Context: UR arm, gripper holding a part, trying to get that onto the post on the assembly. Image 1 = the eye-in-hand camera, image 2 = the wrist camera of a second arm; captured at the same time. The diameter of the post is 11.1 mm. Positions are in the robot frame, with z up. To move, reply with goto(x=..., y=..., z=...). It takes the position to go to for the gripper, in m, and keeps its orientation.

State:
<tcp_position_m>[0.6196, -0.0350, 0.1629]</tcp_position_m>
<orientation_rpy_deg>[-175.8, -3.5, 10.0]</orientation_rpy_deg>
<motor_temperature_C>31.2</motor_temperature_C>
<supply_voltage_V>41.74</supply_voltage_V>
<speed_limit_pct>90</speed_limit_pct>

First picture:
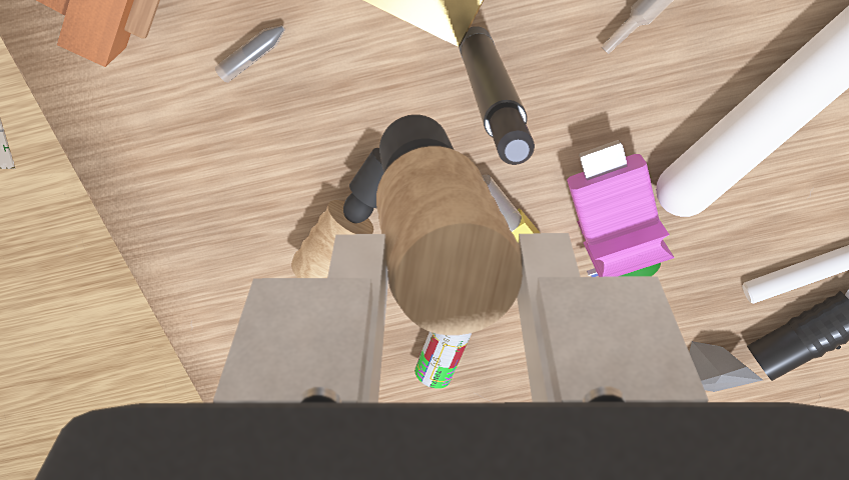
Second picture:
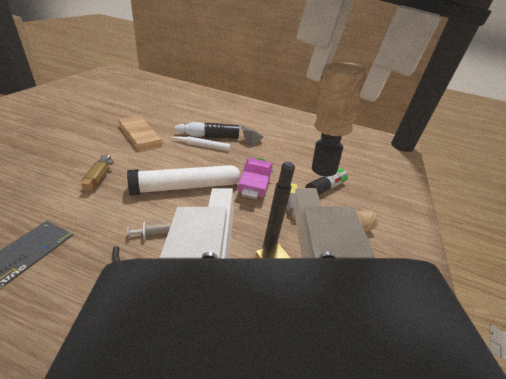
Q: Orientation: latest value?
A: [-175.8, -3.5, 10.0]

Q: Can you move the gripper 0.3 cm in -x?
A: goto(x=0.6166, y=-0.0350, z=0.1629)

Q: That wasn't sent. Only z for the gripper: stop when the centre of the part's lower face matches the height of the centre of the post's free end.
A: goto(x=0.6196, y=-0.0350, z=0.1499)
